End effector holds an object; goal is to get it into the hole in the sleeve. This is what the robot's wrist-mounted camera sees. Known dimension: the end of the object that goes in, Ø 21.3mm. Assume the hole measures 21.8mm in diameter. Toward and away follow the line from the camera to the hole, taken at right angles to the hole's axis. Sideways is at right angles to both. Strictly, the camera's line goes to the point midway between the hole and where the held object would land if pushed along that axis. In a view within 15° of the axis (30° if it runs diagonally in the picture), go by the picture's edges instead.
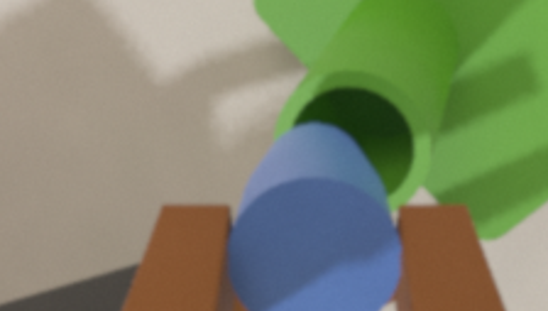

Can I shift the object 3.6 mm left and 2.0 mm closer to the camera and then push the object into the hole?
Not yet. That move goes the wrong way. Tilt the object's tail end 8.4° left and 7.7° farther from the camera, pivoting on its tip. Shift the object 3.6 mm right and 2.0 mm closer to the camera. Then guide it straight in.
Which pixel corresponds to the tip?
(314, 172)
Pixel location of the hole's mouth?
(351, 147)
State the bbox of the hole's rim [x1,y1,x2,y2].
[289, 86, 414, 206]
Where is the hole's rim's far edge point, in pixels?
(325, 199)
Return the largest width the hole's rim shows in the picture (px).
127 px
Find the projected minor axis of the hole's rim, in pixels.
118 px
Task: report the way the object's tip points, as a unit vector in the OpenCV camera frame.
[0.00, -0.34, 0.94]
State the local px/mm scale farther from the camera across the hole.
5.4
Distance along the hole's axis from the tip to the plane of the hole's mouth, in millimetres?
12.1 mm
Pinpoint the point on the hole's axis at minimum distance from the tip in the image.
(339, 172)
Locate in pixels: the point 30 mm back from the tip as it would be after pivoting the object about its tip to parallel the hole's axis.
(272, 250)
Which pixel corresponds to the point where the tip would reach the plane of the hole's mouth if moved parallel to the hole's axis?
(327, 147)
